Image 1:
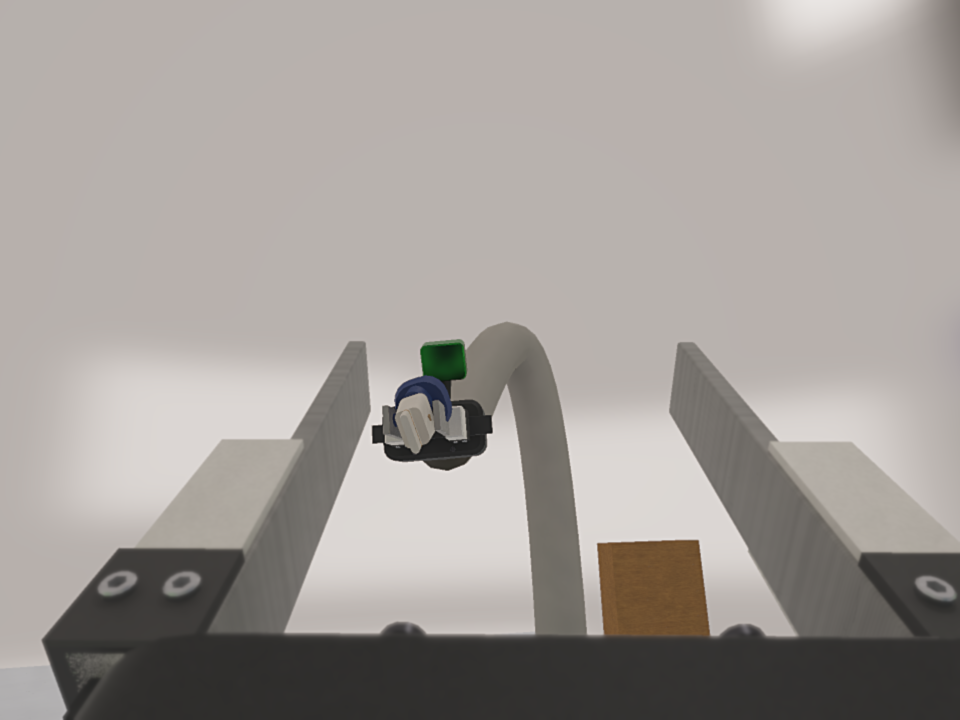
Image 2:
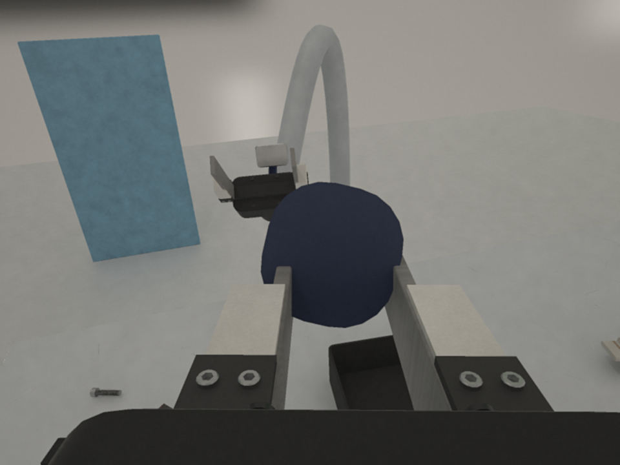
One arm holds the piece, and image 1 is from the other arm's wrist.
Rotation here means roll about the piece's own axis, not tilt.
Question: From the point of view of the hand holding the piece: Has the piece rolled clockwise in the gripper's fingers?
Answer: yes

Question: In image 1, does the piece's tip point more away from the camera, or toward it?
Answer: toward

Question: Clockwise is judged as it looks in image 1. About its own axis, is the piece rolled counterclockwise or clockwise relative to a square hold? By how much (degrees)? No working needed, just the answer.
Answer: counterclockwise, 13 degrees

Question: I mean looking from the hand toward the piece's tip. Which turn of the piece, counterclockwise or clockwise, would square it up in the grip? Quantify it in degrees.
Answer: counterclockwise, 13 degrees

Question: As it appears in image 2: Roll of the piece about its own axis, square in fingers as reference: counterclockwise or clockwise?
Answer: clockwise
